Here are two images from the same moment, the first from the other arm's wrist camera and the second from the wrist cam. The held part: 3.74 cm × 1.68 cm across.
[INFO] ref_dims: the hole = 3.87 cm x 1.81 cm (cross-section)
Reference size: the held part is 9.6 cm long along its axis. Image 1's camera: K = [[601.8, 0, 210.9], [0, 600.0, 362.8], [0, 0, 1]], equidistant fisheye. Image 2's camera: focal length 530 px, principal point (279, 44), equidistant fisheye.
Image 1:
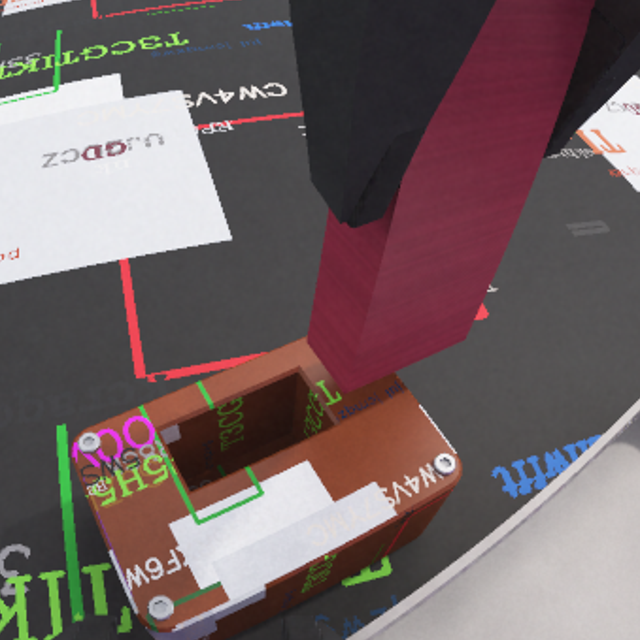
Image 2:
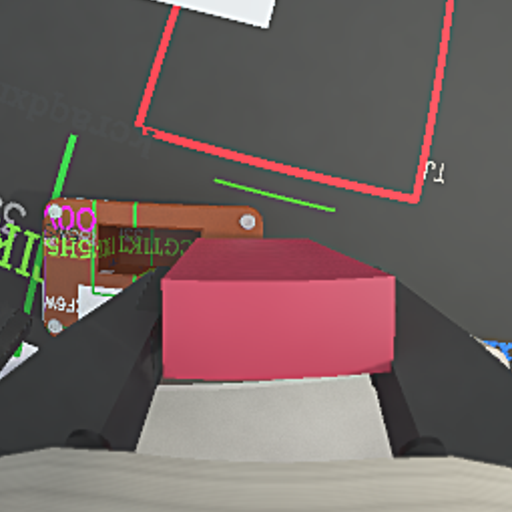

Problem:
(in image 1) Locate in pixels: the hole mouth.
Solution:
(247, 426)
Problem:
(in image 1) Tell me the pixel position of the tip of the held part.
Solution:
(389, 340)
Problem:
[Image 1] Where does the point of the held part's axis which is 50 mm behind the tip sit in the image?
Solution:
(442, 169)
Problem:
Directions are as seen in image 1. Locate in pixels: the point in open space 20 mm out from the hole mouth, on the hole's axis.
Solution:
(246, 379)
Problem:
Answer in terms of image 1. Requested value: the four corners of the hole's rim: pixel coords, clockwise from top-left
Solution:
(159, 429), (298, 369), (335, 423), (189, 490)
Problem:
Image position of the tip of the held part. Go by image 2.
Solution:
(252, 263)
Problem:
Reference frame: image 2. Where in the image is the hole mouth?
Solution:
(147, 252)
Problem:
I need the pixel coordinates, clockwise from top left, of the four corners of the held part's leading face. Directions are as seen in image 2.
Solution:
(197, 238), (307, 238), (307, 286), (196, 286)
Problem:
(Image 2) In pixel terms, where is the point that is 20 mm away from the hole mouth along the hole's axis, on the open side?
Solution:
(135, 258)
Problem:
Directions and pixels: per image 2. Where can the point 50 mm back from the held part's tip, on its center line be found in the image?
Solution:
(262, 286)
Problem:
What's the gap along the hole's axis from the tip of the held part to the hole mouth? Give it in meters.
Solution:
0.012 m
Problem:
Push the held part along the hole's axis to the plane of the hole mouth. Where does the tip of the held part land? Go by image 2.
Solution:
(252, 259)
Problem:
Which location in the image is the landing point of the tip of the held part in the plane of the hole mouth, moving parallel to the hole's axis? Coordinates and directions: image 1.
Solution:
(380, 370)
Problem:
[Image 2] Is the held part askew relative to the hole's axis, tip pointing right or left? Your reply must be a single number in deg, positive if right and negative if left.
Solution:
-3
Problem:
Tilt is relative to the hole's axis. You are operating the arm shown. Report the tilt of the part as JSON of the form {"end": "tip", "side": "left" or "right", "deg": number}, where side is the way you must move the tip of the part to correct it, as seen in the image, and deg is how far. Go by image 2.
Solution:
{"end": "tip", "side": "right", "deg": 3}
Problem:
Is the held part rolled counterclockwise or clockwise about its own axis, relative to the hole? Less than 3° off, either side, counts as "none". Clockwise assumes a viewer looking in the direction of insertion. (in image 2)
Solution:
none
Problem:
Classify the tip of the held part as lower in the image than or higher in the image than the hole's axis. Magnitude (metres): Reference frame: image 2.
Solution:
Lower, 0.001 m
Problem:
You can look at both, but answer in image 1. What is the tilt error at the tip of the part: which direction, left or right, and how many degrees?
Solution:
Left, 2°
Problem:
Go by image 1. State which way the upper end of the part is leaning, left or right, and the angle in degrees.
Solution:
Right, 2 degrees
